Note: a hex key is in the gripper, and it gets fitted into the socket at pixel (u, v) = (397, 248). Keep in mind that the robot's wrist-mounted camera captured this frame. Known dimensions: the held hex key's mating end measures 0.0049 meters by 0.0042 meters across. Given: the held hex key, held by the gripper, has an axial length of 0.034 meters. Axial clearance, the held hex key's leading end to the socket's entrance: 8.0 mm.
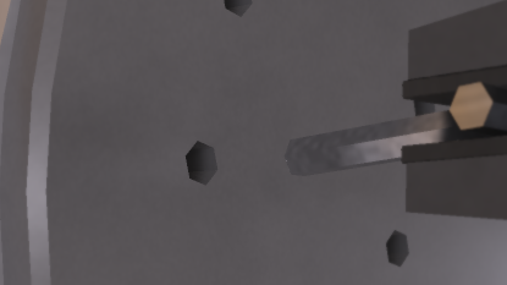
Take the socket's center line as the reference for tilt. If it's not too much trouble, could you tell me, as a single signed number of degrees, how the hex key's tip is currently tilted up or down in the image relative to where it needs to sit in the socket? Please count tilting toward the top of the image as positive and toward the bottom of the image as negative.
-5.0°
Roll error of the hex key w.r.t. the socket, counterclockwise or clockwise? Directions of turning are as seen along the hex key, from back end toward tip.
Counterclockwise
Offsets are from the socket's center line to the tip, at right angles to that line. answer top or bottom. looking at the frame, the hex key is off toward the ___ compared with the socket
top
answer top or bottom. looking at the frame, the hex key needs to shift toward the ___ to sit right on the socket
bottom
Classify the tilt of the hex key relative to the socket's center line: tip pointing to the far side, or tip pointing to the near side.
Near side
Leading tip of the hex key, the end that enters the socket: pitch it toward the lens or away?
Away
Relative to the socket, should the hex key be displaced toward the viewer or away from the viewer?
Away from the viewer
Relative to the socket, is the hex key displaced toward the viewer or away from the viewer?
Toward the viewer
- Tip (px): (295, 158)
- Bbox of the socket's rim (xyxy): [386, 230, 408, 266]
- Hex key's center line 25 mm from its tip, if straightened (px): (465, 147)
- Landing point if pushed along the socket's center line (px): (249, 161)
